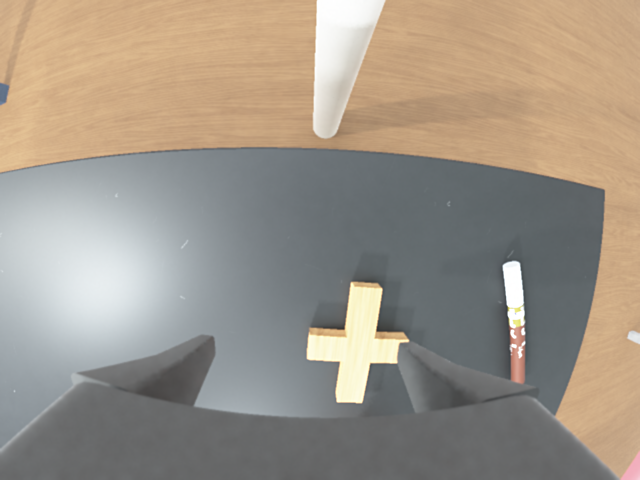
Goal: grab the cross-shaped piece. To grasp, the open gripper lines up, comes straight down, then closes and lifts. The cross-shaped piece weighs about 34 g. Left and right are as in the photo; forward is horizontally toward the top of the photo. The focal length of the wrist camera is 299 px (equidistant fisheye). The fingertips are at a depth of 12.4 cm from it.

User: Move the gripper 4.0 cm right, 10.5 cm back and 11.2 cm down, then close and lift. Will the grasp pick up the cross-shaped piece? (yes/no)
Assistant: yes

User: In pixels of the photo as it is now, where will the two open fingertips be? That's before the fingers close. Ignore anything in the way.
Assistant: (308, 391) and (396, 389)
